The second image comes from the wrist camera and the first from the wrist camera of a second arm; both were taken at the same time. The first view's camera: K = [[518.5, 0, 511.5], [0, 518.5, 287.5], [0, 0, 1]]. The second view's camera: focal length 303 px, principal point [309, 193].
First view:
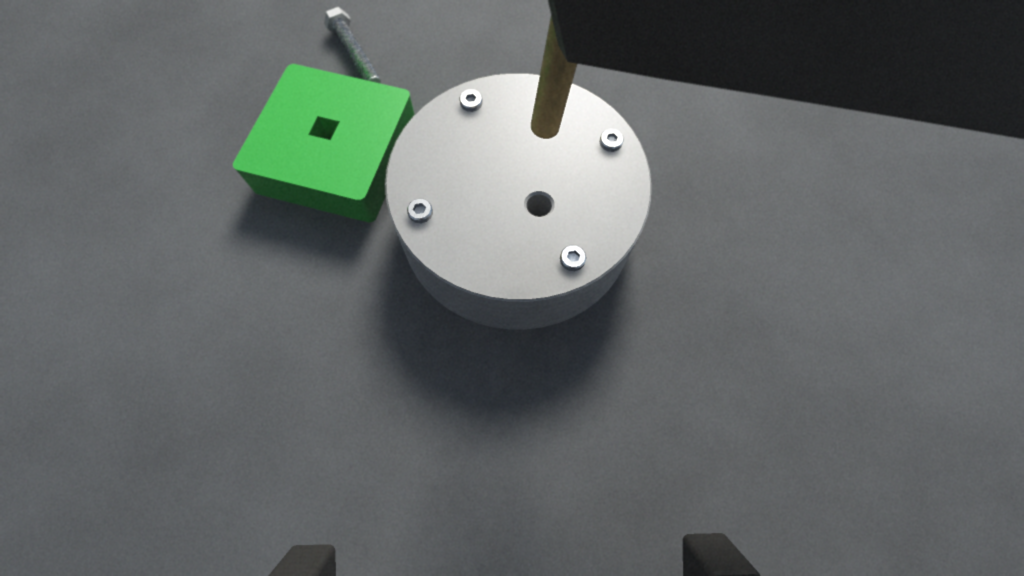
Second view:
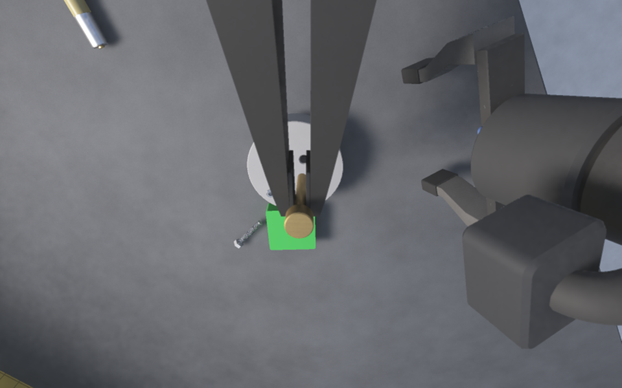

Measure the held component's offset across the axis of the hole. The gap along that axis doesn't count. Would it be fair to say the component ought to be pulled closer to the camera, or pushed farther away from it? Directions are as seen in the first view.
pulled
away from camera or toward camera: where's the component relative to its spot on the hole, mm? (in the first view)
away from camera, 1.0 mm
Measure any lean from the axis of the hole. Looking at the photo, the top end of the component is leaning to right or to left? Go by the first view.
right
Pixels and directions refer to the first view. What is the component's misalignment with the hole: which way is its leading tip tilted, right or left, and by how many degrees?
Left, 5 degrees
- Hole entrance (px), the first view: [539, 204]
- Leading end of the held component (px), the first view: [544, 126]
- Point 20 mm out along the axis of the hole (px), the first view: [544, 158]
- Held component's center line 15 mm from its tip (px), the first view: [557, 74]
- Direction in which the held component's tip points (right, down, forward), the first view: [-0.09, 0.34, 0.94]
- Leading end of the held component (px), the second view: [302, 177]
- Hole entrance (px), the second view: [304, 159]
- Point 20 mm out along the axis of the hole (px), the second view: [303, 170]
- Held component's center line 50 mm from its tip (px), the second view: [299, 213]
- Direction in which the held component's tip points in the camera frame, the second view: [0.00, -0.40, 0.92]
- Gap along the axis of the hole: 0.0296 m
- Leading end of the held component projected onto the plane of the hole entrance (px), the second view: [303, 160]
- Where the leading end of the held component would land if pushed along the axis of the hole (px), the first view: [537, 200]
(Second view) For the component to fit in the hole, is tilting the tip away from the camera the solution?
No
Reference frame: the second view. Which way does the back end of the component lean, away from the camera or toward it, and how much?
Toward the camera, 5 degrees.
